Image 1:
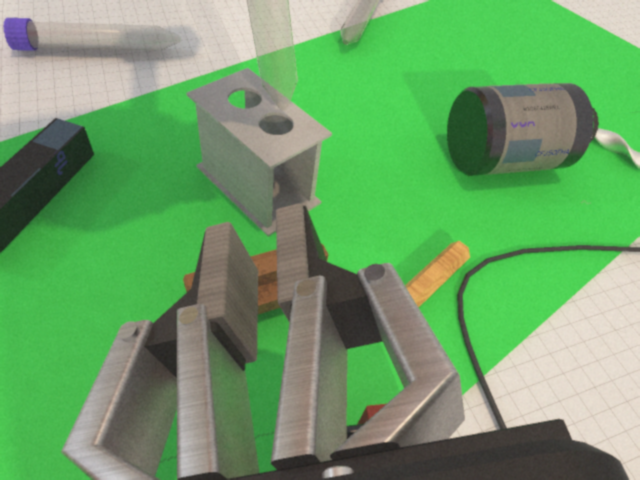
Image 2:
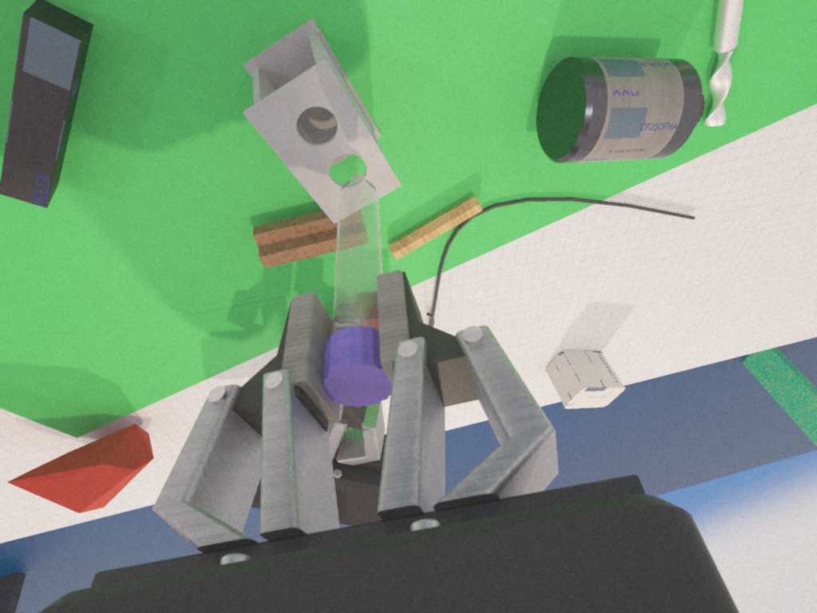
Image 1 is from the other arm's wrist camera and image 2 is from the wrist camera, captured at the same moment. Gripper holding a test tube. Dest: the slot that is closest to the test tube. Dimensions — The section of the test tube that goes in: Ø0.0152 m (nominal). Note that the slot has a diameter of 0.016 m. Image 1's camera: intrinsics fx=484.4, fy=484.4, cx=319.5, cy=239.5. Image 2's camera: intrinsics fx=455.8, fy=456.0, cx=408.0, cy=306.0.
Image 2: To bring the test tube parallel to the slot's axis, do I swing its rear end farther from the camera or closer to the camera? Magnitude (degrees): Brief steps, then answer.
If it were straight, the test tube would be seen about 33° from end-on
It's seen about 30° from end-on
Its rear end leans 33 - 30 = 3° closer to the camera, so its tip points farther from the camera
Answer: farther, 3°

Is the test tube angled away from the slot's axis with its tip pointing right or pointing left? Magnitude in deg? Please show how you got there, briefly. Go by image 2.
Tip at [358, 178]
50 mm back along its center line: [358, 254]
If it were straight, that would be at [382, 256]
The difference has a component of 22.0 px left
At about 2.93 px/mm, that's 22.0 / 2.93 = 7.5 mm
Its rear end leans asin(7.5 / 50) = 9° that way, so its tip points right
Answer: right, 9°

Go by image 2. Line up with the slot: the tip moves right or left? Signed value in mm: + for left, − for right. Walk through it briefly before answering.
Tip at [358, 178], slot at [348, 170]
Gap along the axis ≈ 7.6 mm
Pushed straight in, it lands at [355, 168]
Its miss has a component of 7.8 px right
Scale that way ≈ 2.35 px/mm
Offset = 7.8 / 2.35 = 3.3 mm
Answer: 3.3
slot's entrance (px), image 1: [276, 123]
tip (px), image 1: [283, 107]
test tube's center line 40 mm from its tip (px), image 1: [270, 20]
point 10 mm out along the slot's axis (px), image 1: [276, 105]
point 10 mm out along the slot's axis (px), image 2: [351, 183]
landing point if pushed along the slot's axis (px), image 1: [282, 121]

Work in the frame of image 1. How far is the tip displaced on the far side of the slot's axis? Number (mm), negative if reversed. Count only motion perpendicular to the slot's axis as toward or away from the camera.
1.6
